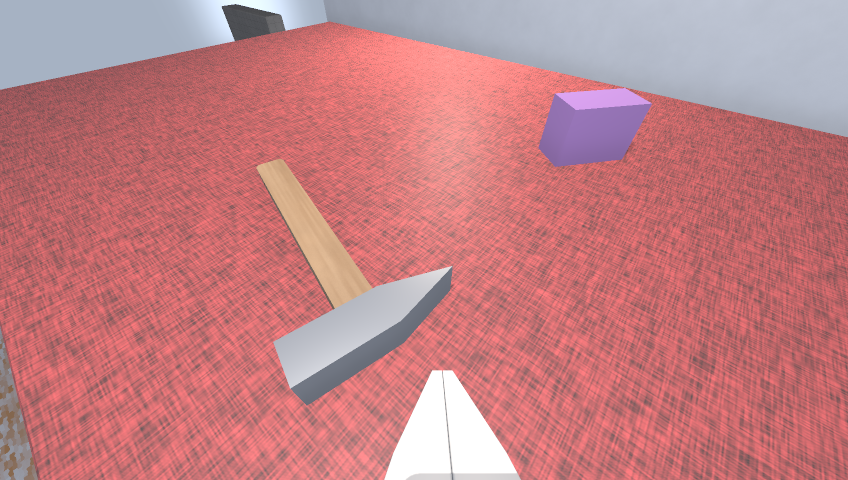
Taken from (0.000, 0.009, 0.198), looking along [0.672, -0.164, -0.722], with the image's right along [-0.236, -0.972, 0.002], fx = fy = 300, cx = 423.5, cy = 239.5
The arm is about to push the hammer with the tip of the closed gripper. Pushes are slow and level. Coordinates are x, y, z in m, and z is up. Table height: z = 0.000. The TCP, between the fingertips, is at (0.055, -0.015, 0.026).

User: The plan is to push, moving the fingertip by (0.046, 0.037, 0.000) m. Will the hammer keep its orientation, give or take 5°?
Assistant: Yes

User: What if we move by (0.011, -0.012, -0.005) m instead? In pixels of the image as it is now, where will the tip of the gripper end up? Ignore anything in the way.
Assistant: (456, 358)

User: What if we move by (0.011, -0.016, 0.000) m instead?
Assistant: (463, 354)

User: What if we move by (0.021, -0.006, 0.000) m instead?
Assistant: (442, 340)
